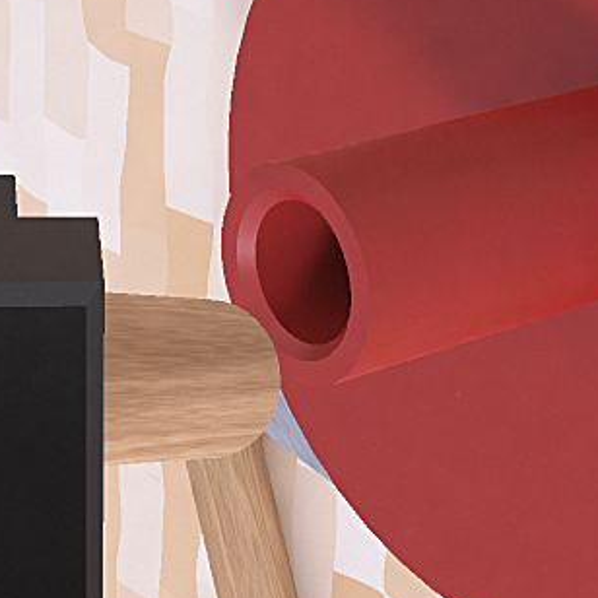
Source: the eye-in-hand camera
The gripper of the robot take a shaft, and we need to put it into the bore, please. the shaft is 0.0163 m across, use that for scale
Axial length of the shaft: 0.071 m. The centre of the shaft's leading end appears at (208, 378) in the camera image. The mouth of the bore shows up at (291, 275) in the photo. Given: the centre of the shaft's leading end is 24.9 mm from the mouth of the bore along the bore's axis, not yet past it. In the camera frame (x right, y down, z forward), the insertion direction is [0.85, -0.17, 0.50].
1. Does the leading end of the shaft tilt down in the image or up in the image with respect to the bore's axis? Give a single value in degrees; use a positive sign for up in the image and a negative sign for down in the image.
-8
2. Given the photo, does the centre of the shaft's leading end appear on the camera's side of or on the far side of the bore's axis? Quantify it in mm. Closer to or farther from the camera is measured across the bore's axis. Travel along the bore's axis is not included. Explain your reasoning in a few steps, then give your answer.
Leading end at (208, 378), bore at (291, 275)
Gap along the axis ≈ 24.9 mm
Pushed straight in, it lands at (388, 324)
Its miss has a component of 78.2 px towards the camera
Scale that way ≈ 5.51 px/mm
Offset = 78.2 / 5.51 = 14.2 mm
Answer: 14.2 mm to the camera's side
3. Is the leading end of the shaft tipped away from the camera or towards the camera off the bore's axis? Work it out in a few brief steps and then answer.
If it were straight, the shaft would be seen about 56° from end-on
It's seen about 27° from end-on
Its back end leans 56 - 27 = 29° towards the camera, so its leading end points away from the camera
Answer: away
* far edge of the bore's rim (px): (250, 288)
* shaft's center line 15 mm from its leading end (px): (138, 378)
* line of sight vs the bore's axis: 53°
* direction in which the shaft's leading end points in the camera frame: [0.54, 0.11, 0.83]
